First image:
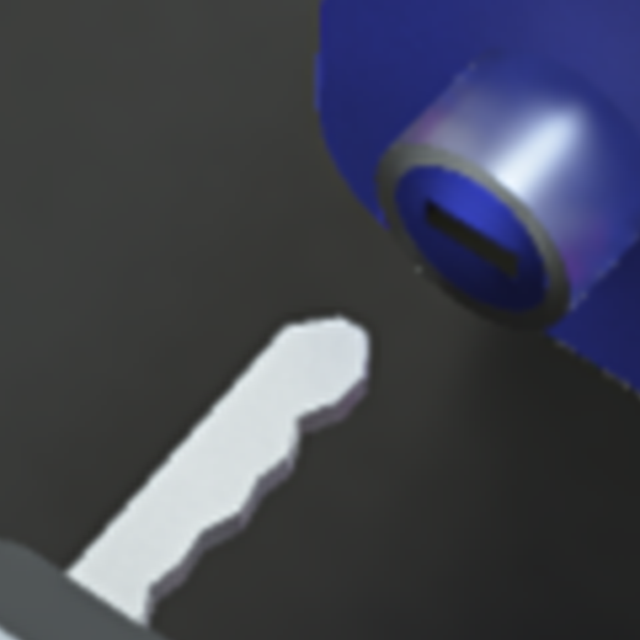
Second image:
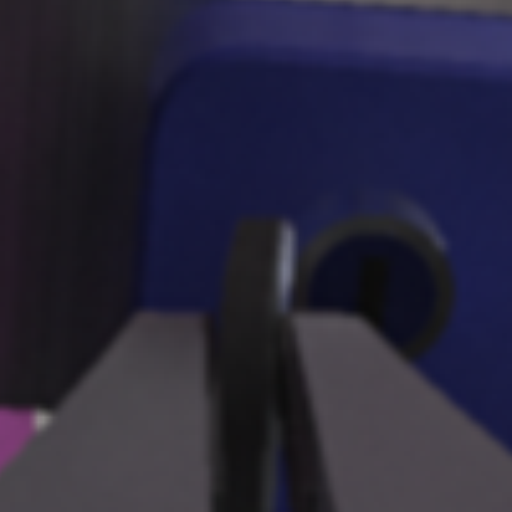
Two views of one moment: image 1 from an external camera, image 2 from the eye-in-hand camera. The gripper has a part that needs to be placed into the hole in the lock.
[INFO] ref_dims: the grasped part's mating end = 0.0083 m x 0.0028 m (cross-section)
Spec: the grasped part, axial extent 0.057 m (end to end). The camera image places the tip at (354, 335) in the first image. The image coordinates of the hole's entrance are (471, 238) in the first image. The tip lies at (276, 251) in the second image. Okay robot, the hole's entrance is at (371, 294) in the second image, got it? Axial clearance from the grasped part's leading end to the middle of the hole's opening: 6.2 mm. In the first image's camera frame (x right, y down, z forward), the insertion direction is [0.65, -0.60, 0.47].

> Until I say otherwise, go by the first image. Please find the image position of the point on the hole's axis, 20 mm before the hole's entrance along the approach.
(310, 408)
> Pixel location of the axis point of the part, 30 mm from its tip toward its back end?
(112, 611)
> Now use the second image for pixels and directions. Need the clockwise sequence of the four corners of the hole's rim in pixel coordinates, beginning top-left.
(361, 255), (390, 257), (382, 333), (352, 330)
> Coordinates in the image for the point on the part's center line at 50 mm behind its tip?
(246, 418)
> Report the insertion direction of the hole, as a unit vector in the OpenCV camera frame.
[0.03, -0.26, 0.97]
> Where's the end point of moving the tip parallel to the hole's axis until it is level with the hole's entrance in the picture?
(274, 235)
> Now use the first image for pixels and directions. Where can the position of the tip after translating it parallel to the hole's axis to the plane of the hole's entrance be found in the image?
(402, 285)
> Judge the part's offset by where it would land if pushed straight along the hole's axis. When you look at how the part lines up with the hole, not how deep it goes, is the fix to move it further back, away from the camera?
No
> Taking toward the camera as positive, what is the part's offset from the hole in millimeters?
-13 mm
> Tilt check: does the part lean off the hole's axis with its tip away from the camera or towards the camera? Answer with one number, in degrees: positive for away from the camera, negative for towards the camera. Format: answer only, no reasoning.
-4.9
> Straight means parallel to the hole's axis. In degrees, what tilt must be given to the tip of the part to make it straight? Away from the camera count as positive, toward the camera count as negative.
+4.9°
